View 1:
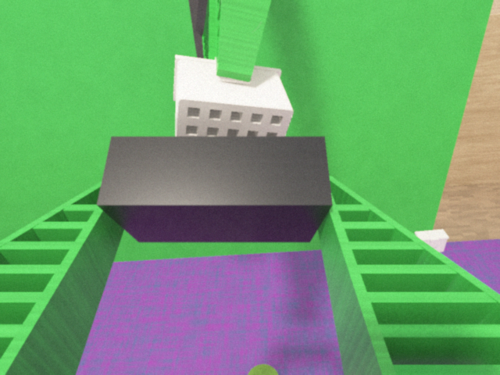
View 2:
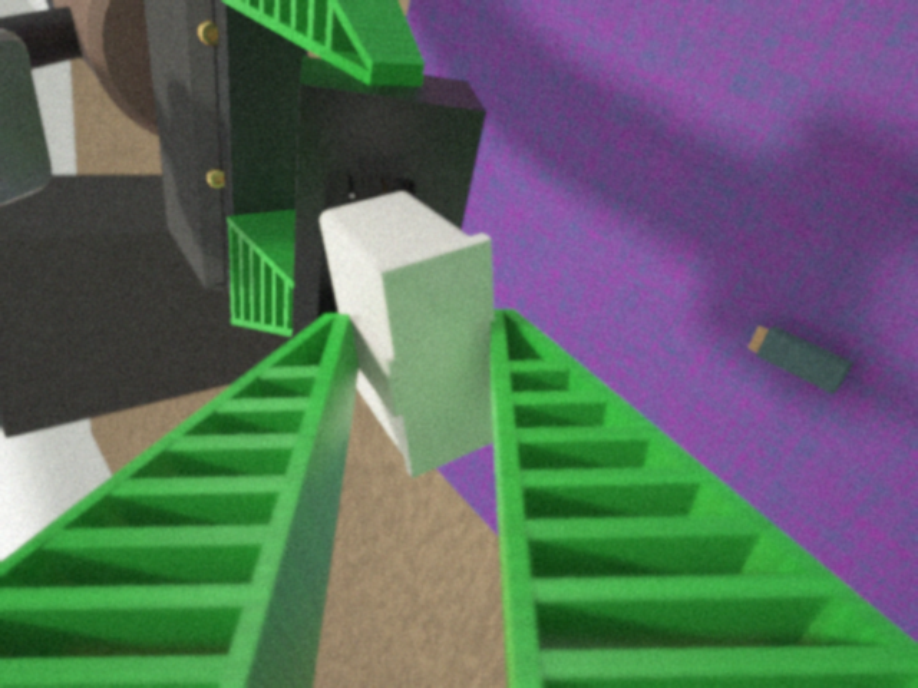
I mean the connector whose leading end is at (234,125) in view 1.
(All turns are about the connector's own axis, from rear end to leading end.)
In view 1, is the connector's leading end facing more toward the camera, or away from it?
toward

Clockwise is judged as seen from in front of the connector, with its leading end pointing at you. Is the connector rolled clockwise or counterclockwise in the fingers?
clockwise

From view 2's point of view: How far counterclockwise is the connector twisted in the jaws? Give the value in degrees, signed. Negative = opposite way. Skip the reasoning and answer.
2

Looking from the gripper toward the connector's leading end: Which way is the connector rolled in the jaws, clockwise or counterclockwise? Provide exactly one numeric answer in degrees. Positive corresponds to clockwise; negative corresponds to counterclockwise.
-2
